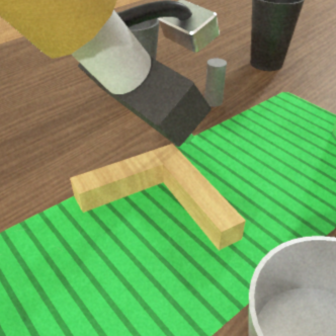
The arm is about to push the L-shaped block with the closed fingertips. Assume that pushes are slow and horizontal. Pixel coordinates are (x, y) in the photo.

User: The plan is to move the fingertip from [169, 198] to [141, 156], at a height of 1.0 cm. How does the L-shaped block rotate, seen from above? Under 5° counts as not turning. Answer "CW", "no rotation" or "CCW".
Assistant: no rotation

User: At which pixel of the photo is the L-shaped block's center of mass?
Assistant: [162, 186]

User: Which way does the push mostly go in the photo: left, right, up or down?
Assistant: up
